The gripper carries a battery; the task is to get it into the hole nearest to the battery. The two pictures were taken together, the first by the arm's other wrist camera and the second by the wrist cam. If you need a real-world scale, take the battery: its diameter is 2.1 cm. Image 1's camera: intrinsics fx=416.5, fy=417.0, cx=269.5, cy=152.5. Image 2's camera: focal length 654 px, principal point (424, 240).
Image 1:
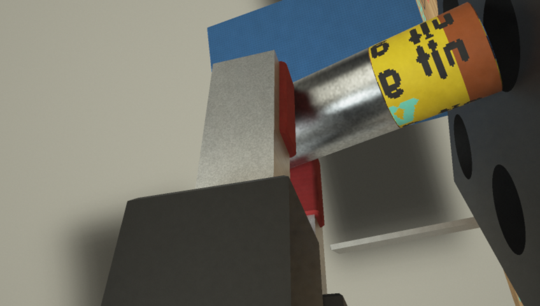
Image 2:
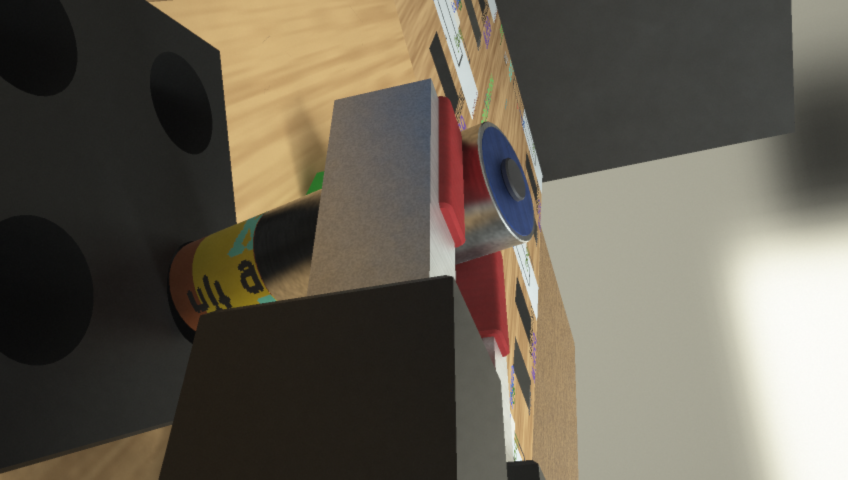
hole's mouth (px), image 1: (499, 40)
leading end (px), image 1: (485, 46)
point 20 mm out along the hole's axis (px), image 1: (404, 59)
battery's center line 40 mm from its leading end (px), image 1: (322, 113)
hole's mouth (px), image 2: (200, 293)
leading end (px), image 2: (209, 289)
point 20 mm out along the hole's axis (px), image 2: (285, 279)
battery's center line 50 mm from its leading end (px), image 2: (407, 217)
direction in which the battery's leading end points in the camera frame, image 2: [-0.85, 0.29, 0.44]
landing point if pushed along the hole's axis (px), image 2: (198, 291)
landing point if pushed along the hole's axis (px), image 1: (498, 43)
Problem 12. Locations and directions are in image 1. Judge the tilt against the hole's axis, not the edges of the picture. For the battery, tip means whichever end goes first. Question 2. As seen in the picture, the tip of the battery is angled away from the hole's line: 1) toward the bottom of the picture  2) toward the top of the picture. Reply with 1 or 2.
2
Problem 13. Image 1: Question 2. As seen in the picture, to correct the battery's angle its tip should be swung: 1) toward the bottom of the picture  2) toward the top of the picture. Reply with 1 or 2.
1
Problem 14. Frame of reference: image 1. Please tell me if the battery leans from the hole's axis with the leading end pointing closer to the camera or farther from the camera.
closer
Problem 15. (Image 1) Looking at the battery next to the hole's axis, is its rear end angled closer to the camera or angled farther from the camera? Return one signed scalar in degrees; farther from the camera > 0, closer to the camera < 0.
9
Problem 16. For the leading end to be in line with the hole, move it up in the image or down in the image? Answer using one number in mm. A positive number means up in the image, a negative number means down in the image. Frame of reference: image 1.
0.7
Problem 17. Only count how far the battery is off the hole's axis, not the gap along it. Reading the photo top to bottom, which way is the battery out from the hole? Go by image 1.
Toward the bottom
